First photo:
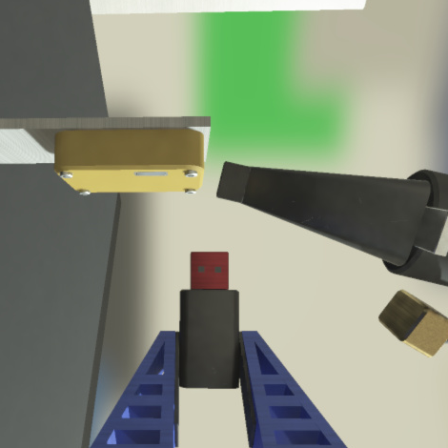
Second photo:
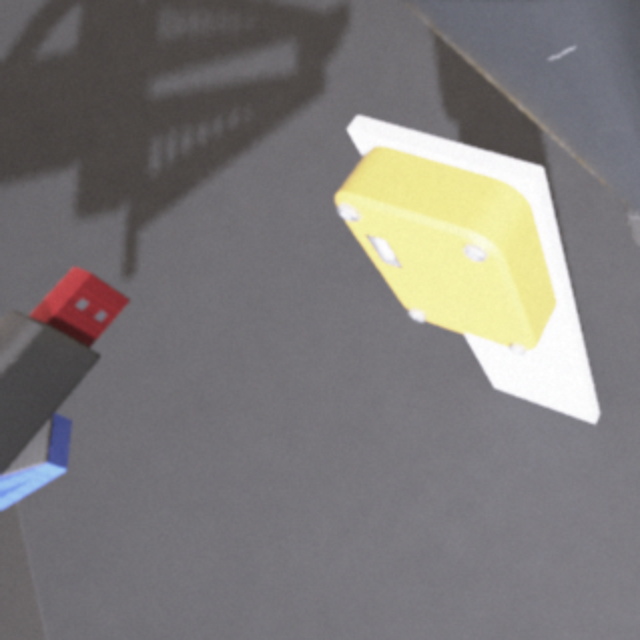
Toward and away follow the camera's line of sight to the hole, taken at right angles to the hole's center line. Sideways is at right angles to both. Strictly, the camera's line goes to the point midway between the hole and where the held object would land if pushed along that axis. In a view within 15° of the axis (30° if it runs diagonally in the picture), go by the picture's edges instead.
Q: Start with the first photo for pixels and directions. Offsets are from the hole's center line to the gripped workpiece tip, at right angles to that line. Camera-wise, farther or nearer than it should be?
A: Nearer
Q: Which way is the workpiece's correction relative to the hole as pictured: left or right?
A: Left
